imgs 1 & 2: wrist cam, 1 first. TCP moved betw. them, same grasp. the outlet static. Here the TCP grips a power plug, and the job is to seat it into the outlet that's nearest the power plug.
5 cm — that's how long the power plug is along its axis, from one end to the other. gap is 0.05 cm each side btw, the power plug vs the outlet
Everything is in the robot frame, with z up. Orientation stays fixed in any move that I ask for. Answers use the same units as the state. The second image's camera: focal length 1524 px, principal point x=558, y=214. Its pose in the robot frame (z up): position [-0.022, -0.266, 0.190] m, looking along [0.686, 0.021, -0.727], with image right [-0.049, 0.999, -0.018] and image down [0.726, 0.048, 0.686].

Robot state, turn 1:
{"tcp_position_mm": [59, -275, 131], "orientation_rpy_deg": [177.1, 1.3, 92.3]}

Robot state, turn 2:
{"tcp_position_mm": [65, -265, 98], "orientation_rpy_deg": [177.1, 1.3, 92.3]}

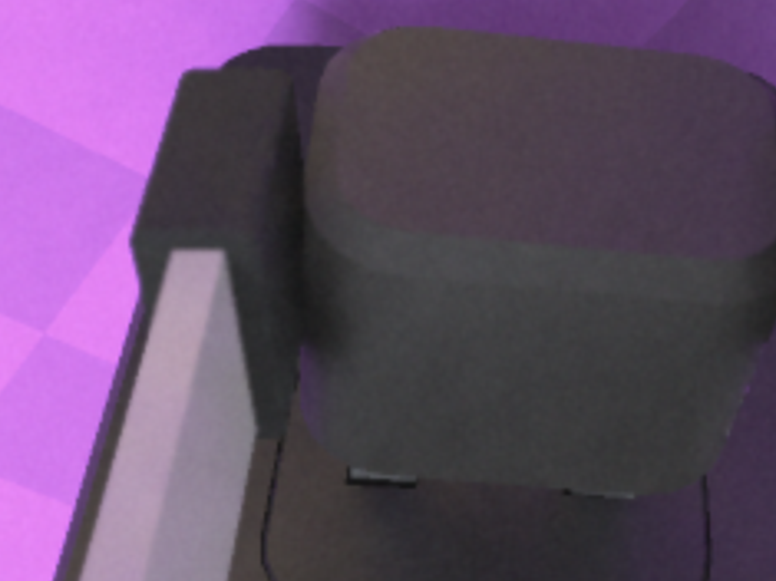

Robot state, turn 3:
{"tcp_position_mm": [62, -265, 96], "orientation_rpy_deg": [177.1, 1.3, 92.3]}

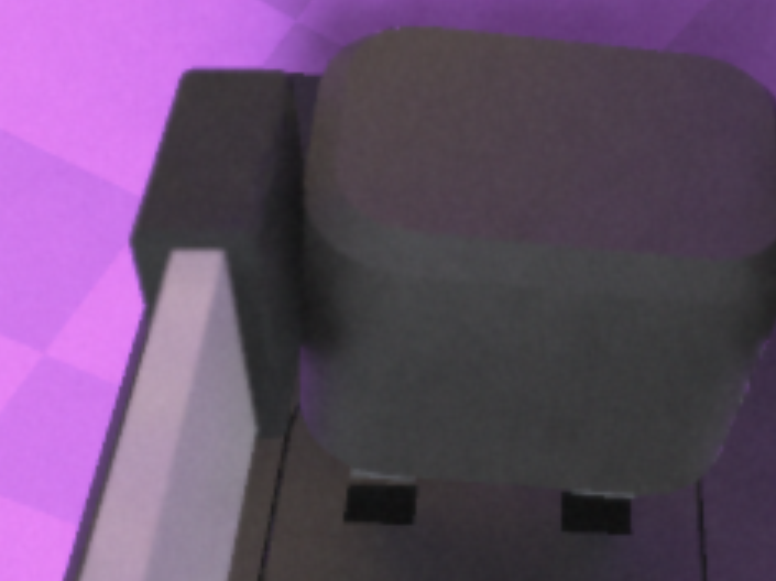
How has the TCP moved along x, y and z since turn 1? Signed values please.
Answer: [3, 10, -35]
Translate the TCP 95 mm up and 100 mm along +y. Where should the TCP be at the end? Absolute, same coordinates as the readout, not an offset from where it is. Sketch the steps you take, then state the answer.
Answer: Now at [62, -265, 96]
Move by [0, 100, 95]
x: 62 + 0 = 62
y: -265 + 100 = -165
z: 96 + 95 = 191
Answer: [62, -165, 191]
